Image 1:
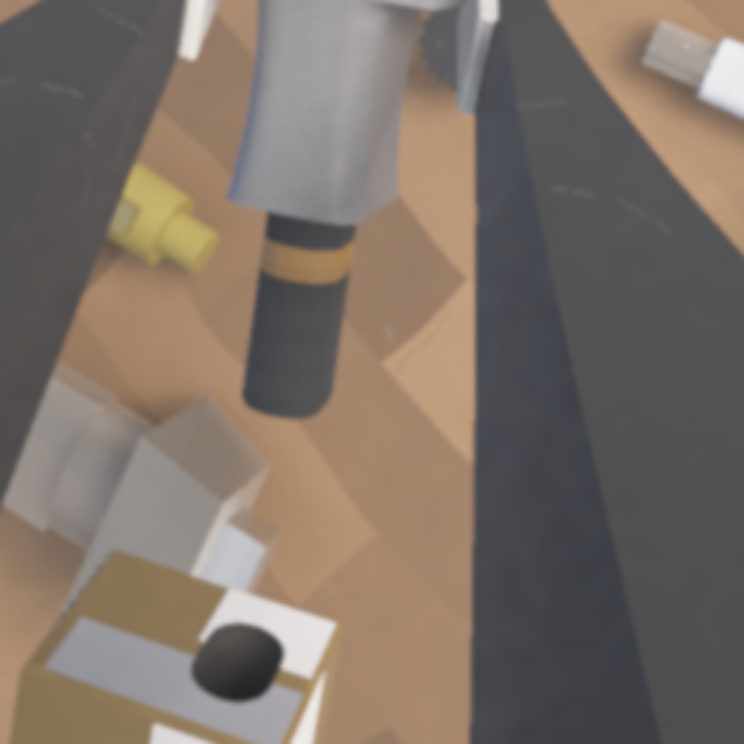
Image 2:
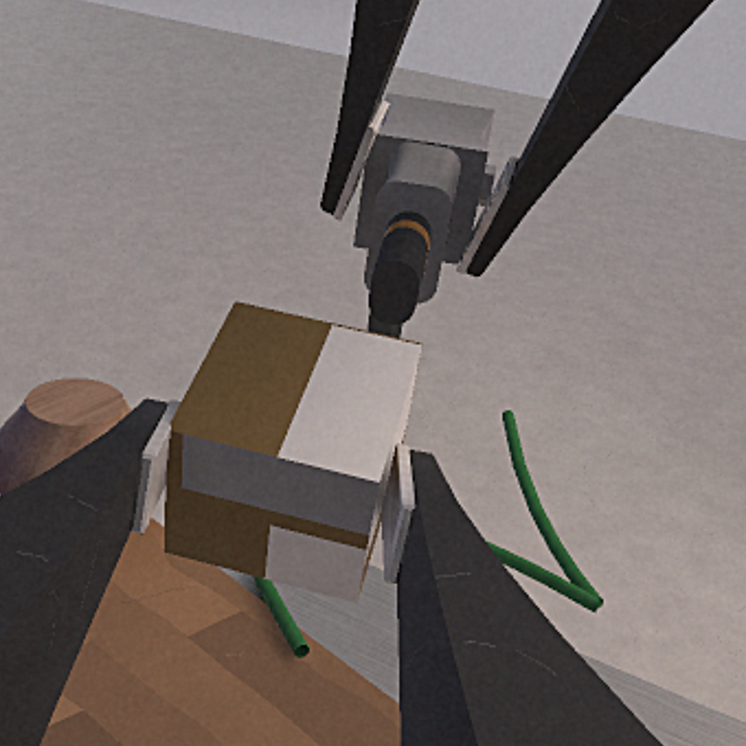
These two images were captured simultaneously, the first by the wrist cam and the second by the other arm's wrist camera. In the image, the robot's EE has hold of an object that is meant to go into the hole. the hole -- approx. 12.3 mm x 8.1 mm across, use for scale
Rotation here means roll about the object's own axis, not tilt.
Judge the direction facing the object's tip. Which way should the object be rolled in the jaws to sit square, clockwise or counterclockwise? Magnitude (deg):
14° clockwise
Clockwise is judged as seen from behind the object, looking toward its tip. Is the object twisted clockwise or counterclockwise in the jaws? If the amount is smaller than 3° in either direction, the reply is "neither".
clockwise
